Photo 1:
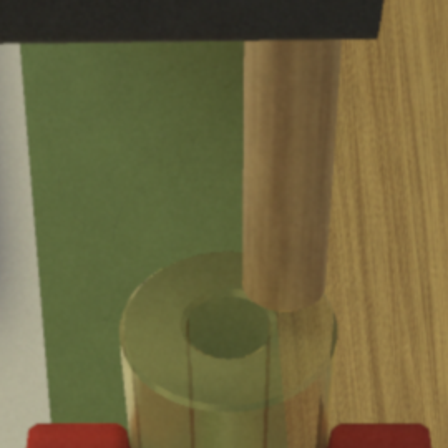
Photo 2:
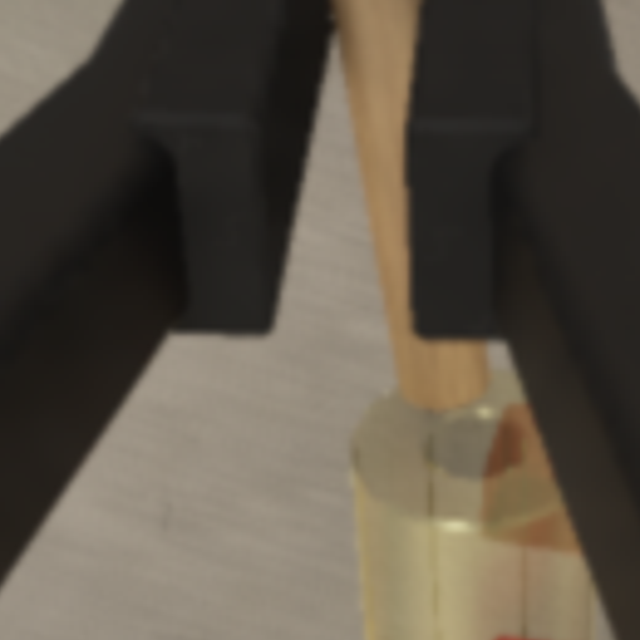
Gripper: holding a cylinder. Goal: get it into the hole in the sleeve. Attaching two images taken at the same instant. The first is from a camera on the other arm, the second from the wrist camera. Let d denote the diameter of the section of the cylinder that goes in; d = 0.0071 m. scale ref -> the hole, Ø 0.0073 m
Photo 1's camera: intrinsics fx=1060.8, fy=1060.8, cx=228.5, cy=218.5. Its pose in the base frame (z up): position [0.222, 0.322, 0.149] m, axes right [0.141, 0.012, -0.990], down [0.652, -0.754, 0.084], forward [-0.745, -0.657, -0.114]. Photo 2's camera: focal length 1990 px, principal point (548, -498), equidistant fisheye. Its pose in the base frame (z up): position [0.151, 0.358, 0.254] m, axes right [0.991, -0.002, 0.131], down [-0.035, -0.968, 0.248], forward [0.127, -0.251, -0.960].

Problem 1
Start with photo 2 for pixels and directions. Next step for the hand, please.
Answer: Swing the cylinder's back end 6° to the right, pivoting on its tip. Shift the cylinder 2 mm to the right and 5 mm toward the viewer. Then guide it straight in.
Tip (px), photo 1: (283, 289)
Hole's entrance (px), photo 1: (228, 322)
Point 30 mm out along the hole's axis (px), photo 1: (227, 11)
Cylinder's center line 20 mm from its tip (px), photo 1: (291, 81)
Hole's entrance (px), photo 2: (474, 442)
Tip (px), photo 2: (446, 385)
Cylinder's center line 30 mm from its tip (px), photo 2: (392, 59)
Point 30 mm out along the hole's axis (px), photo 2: (466, 115)
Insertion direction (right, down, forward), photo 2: [0.00, 0.96, 0.26]
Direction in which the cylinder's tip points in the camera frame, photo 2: [0.10, 0.96, 0.26]
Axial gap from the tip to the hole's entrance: 2 mm
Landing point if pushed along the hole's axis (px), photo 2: (446, 401)
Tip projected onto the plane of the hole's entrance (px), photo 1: (283, 302)
